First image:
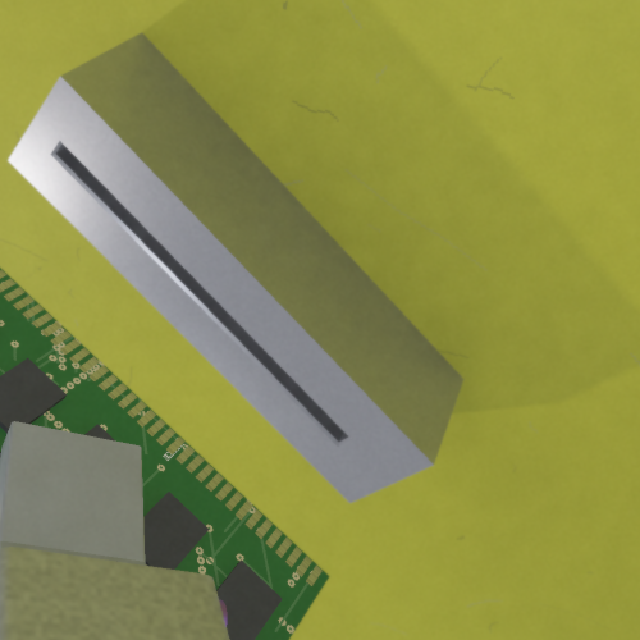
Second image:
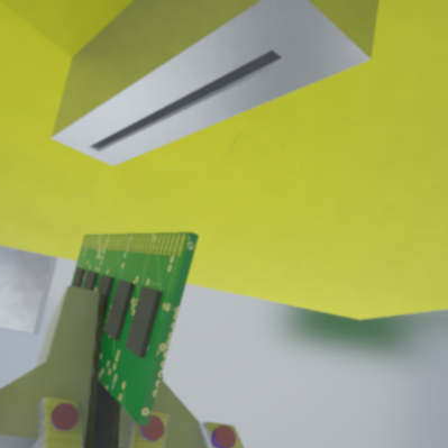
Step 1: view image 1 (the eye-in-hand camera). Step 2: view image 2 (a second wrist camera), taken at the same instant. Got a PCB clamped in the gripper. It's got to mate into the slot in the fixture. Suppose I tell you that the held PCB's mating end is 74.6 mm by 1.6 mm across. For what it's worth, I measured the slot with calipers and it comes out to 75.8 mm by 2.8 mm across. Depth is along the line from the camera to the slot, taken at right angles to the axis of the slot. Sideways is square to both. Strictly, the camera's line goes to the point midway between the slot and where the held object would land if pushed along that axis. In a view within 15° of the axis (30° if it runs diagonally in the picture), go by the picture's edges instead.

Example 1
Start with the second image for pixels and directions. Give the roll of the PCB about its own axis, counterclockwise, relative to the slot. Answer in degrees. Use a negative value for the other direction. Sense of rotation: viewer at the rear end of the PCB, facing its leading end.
+10.9
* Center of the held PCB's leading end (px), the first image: (146, 408)
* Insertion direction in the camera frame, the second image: [0.19, -0.97, 0.17]
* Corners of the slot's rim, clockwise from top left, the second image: (90, 146), (269, 53), (280, 61), (98, 150)
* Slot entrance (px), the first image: (205, 301)

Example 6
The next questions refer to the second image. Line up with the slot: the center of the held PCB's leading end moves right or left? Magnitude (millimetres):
2.6 mm right

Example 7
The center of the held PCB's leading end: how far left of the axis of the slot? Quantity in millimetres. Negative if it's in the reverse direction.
+2.6

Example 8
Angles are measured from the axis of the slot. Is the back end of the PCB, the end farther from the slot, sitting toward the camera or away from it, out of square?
Away from it

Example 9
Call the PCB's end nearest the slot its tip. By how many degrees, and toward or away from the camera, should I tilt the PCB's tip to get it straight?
7.3 degrees, away from the camera.
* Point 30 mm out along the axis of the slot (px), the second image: (136, 229)
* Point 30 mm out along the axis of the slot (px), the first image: (125, 395)
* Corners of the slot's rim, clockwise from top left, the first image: (62, 146), (346, 437), (336, 442), (55, 156)

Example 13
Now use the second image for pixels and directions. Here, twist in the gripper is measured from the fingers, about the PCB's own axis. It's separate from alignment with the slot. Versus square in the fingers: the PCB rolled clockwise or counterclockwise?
Clockwise
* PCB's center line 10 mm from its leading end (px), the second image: (112, 276)
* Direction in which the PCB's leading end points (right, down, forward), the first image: [0.53, -0.49, 0.70]
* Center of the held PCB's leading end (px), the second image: (124, 234)
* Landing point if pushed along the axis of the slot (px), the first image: (233, 301)
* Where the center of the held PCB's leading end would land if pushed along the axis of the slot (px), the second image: (153, 101)

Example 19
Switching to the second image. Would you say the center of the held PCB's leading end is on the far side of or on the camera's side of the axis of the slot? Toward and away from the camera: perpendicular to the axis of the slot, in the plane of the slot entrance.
Camera's side

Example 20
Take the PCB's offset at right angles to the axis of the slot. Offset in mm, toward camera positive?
5.1 mm
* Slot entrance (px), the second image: (162, 114)

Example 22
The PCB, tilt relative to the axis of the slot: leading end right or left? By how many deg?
3.0 degrees right
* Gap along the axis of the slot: 33.0 mm
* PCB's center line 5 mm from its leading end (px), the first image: (127, 424)

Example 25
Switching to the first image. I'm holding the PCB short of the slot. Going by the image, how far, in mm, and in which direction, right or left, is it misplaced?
3.9 mm, right

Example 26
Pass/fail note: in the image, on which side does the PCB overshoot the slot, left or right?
Right
